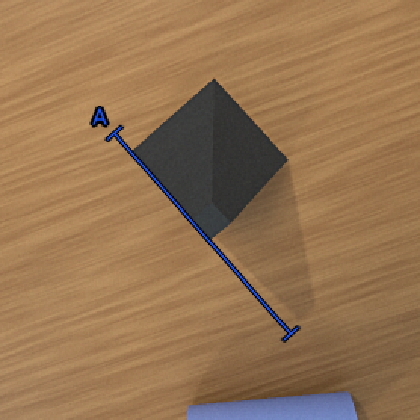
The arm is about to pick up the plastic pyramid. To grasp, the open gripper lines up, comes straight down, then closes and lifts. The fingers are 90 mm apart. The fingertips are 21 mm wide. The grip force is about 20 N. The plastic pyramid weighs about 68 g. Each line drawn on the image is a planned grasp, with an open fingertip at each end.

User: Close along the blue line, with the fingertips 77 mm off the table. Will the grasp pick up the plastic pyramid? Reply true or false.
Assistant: false
